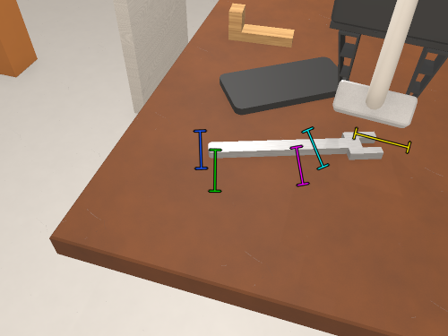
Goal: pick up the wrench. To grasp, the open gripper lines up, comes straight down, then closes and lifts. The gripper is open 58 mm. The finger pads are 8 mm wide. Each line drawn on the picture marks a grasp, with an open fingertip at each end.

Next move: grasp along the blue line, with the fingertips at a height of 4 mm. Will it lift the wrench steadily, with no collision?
No
